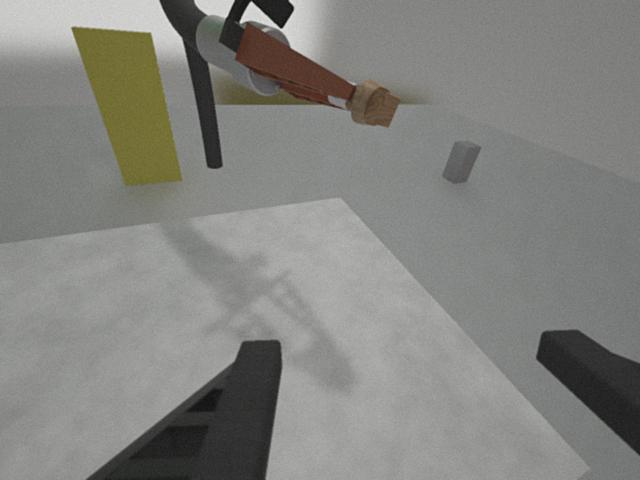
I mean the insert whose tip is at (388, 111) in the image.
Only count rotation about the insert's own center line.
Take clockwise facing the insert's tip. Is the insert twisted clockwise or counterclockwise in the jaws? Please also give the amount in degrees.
10.6° counterclockwise

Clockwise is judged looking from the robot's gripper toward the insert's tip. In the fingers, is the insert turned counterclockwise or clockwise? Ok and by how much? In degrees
10.6° clockwise
